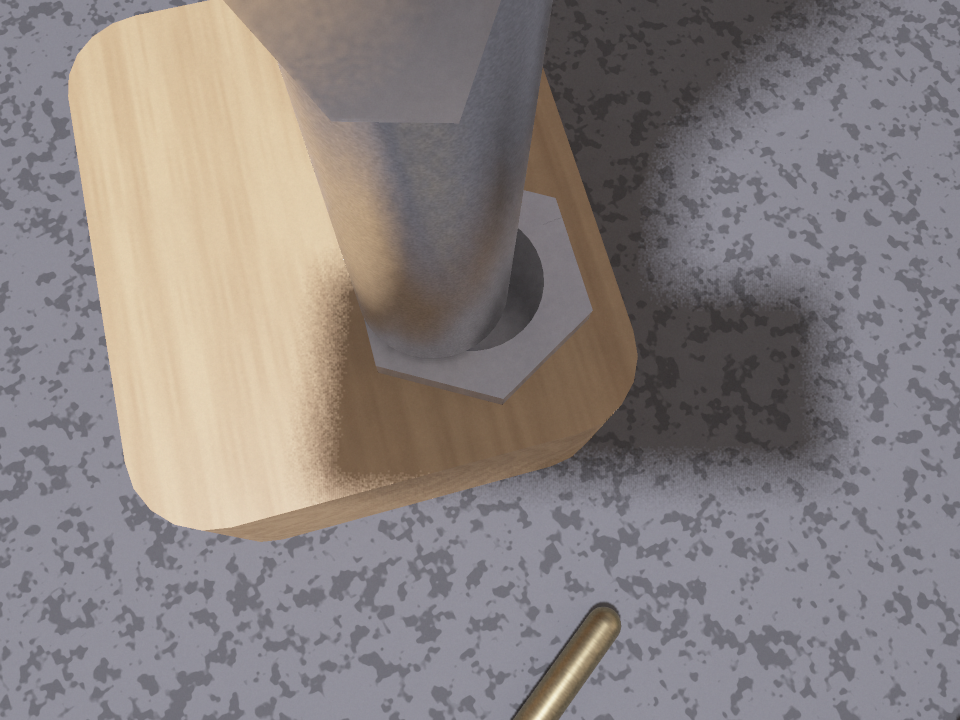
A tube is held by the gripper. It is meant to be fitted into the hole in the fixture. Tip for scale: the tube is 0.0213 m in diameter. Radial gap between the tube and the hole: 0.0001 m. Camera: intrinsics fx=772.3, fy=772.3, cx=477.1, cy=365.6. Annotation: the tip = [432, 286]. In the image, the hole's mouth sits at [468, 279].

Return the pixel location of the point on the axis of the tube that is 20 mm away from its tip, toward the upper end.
[426, 218]
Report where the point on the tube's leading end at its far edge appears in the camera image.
[431, 218]
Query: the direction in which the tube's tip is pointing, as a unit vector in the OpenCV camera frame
[-0.02, 0.30, 0.95]
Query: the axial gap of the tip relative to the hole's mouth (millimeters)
0.5
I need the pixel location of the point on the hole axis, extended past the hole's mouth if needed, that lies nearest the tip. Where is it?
[468, 277]
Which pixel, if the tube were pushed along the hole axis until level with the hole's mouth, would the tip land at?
[432, 287]
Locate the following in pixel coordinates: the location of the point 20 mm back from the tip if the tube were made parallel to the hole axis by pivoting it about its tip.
[426, 223]
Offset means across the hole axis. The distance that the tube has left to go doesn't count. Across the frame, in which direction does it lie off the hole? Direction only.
left
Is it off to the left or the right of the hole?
left
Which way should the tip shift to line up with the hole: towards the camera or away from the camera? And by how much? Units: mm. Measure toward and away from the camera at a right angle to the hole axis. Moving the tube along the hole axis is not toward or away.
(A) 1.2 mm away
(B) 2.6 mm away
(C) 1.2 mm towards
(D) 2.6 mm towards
A
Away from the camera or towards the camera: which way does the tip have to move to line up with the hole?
Away
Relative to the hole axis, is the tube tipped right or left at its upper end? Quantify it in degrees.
0°
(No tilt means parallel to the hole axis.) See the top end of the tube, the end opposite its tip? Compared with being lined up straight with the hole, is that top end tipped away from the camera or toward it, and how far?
Away from the camera, 2 degrees.
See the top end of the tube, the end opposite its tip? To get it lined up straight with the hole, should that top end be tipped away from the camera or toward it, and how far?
Toward the camera, 2 degrees.
